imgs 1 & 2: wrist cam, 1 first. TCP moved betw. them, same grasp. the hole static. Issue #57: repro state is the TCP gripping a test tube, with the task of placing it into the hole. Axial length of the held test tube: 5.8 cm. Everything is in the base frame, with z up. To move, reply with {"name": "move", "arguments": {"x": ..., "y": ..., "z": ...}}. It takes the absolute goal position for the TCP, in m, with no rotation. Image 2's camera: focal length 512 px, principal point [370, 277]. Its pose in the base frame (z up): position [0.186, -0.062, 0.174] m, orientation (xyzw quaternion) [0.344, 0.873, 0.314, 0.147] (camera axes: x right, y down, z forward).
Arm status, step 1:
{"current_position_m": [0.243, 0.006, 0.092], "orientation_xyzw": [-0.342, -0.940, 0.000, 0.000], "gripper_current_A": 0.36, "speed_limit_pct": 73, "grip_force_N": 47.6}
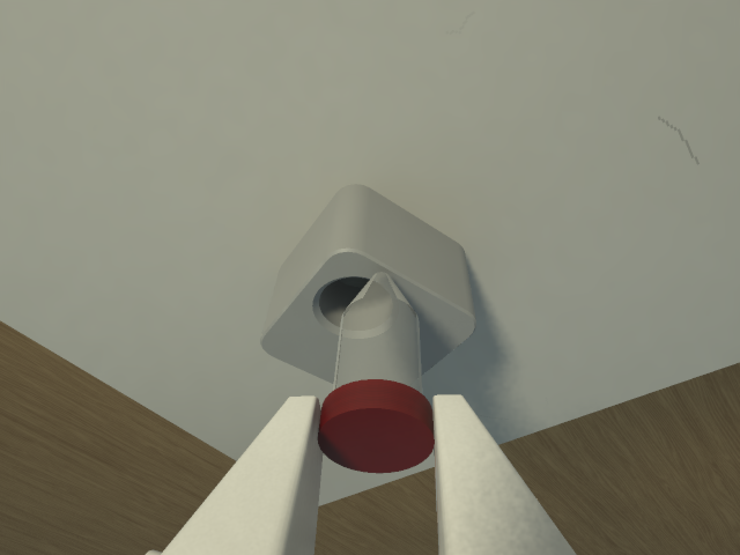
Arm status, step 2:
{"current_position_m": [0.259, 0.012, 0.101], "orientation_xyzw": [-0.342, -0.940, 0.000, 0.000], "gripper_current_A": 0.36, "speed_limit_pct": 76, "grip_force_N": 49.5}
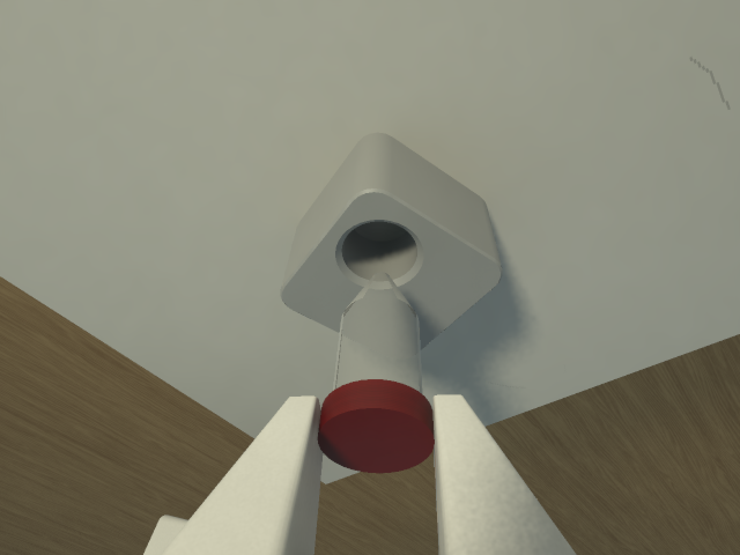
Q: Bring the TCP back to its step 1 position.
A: {"name": "move", "arguments": {"x": 0.243, "y": 0.006, "z": 0.092}}

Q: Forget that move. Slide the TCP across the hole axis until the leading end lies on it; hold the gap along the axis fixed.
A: {"name": "move", "arguments": {"x": 0.260, "y": 0.011, "z": 0.101}}

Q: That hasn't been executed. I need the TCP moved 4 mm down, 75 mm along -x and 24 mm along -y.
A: {"name": "move", "arguments": {"x": 0.184, "y": -0.012, "z": 0.097}}
